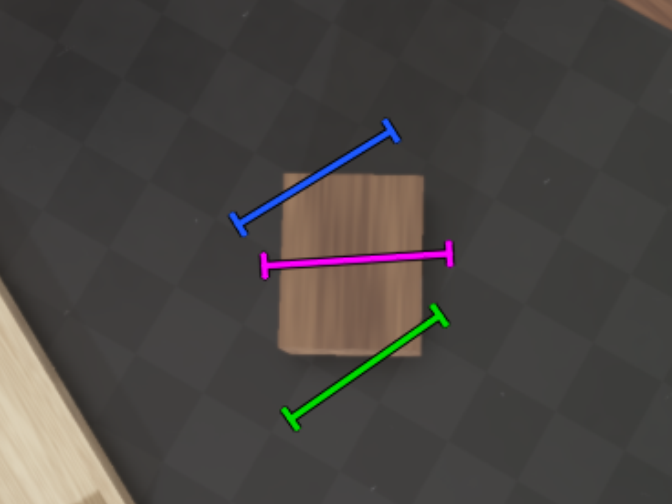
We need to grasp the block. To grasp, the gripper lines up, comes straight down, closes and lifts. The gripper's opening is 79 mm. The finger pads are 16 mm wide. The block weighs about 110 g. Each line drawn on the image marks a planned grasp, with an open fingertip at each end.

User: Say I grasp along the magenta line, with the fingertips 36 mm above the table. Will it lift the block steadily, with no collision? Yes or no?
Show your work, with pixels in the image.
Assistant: Open fingertips: (264, 265) and (449, 253)
Way in: clear.
The fingers overlap it by 6 mm from their tips.
Width at the pads: 59 mm
Once gripped, the pads press on it about 5° from head-on.
Weight: about 110 g
Center of mass: (354, 267), 1 mm horizontally from the middle of where it's gripped
The pads can hold that.
Answer: Yes
